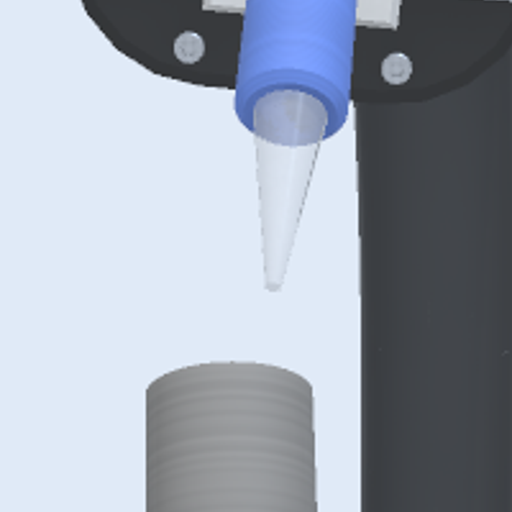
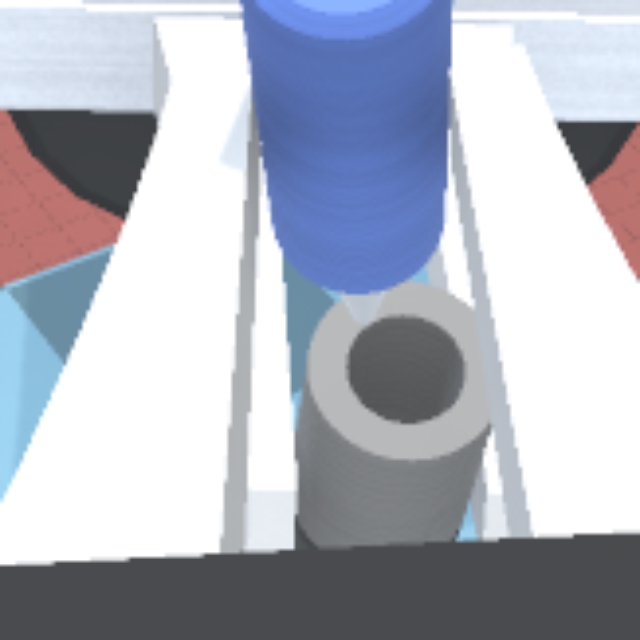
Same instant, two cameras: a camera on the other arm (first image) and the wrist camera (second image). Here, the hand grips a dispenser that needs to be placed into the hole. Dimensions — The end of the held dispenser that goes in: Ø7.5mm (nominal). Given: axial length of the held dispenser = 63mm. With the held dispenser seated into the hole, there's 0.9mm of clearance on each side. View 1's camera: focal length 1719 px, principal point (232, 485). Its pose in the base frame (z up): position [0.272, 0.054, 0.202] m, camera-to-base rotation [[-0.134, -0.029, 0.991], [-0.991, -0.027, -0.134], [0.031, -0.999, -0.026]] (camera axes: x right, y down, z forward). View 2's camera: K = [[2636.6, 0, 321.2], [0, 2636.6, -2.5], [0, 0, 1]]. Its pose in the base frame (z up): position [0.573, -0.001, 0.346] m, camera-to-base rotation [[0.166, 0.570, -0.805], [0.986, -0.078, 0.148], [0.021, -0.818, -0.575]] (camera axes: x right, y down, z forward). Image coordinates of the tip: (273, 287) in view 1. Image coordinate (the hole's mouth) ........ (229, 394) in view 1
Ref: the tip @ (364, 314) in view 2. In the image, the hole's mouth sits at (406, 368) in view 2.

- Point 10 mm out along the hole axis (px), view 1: (227, 295)
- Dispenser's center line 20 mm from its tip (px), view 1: (289, 122)
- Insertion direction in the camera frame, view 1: [0.02, 0.94, -0.33]
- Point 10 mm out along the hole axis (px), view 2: (420, 308)
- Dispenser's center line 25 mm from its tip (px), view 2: (357, 194)
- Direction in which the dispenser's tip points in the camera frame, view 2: [0.03, 0.42, 0.91]
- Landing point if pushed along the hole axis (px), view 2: (350, 383)
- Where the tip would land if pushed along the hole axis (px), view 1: (276, 399)
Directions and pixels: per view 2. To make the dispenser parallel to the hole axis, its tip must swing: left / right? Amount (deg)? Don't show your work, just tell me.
4° left
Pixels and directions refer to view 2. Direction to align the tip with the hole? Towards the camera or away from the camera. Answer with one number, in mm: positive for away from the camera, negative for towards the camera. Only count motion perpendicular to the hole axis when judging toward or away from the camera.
+2.3
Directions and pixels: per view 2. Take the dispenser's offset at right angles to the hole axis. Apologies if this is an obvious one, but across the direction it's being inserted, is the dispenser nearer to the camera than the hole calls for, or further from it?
nearer
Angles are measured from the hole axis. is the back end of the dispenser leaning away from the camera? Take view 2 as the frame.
no
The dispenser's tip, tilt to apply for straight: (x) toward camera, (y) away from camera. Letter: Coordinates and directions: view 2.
x
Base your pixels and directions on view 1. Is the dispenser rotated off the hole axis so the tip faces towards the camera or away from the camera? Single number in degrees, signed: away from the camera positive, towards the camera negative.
-9
